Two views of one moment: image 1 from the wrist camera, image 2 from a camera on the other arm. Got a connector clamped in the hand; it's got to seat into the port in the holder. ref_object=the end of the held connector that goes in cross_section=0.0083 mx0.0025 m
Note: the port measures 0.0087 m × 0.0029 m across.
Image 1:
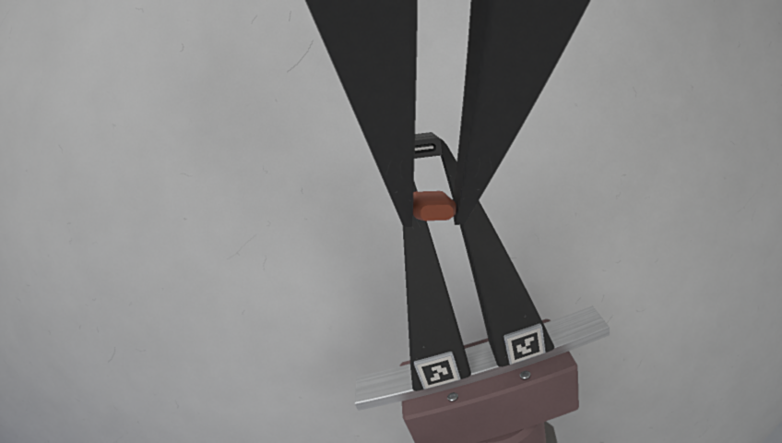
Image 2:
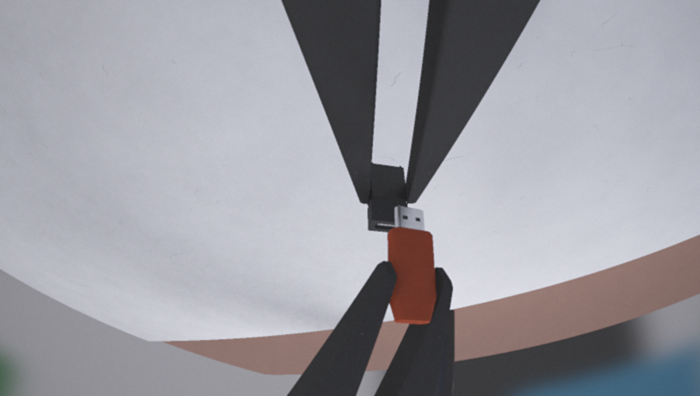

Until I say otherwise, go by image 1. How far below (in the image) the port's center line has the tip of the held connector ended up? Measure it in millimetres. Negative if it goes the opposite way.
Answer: 15.7
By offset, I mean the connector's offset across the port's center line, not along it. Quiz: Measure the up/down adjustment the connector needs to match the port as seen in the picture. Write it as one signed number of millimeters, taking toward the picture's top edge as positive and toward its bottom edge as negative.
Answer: +15.7 mm
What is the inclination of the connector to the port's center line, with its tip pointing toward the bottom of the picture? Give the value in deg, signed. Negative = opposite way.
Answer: 6
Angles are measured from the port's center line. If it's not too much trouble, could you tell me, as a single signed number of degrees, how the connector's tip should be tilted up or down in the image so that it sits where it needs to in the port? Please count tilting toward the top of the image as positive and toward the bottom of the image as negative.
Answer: +6°
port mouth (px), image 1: (423, 148)
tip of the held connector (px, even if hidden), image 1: (426, 196)
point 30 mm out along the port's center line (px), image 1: (434, 162)
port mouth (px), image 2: (388, 227)
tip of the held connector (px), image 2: (409, 209)
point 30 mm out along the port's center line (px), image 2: (393, 321)
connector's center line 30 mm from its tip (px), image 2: (412, 321)
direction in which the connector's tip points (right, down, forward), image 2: [0.04, -0.86, 0.51]
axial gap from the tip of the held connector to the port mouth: 3.8 mm
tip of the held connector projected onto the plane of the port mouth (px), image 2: (408, 198)
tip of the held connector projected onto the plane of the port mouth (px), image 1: (425, 194)
